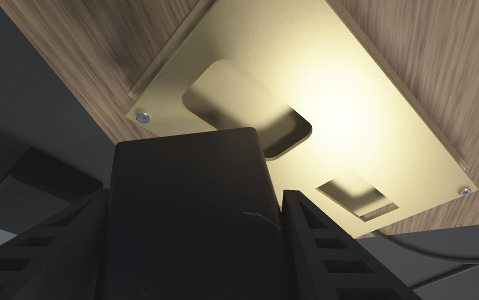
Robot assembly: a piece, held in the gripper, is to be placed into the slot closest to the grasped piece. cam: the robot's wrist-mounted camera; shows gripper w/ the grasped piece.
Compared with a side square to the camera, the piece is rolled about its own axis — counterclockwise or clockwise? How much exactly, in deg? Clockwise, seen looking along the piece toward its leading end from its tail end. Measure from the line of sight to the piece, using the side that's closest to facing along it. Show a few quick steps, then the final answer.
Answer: Across its leading end, its midline runs from (123, 164) to (255, 147)
Square to the camera, that would run from (121, 161) to (255, 150)
So it's rolled about 3° counterclockwise
Answer: 3 deg counterclockwise

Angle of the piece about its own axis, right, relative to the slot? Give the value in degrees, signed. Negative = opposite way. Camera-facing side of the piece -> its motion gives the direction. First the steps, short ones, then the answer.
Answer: Across its leading end, its midline runs from (123, 164) to (255, 147)
Matched to the slot, that would run from (128, 129) to (238, 175)
So it's rolled about 42° left
Answer: -42

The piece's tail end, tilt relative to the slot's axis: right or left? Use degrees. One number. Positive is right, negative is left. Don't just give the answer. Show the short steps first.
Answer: Leading end at (191, 155)
30 mm back along its center line: (198, 248)
If it were straight, that would be at (176, 247)
The difference has a component of 22.3 px right
At about 4.14 px/mm, that's 22.3 / 4.14 = 5.4 mm
Its tail end leans asin(5.4 / 30) = 10° that way, so its leading end points left
Answer: 10

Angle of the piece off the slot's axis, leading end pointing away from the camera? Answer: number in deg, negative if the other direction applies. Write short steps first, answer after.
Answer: If it were straight, the piece would be seen about 48° from end-on
It's seen about 50° from end-on
Its tail end leans 50 - 48 = 2° farther from the camera, so its leading end points closer to the camera
Answer: -2

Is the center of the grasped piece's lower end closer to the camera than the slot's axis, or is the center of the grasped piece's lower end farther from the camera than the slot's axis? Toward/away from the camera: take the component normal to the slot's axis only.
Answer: closer

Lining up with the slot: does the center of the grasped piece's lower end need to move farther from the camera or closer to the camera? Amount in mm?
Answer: 1.8 mm farther

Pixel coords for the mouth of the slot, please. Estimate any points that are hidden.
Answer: (249, 118)

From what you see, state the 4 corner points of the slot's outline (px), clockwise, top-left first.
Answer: (224, 50), (319, 131), (267, 165), (173, 104)

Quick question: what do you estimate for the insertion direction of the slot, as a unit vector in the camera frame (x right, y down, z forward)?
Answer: [0.00, -0.72, 0.69]

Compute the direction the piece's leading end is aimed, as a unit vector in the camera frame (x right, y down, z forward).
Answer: [-0.17, -0.75, 0.64]

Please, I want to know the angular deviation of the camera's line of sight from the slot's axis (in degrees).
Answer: 40

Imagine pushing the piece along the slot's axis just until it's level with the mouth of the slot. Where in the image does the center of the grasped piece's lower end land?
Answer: (198, 111)
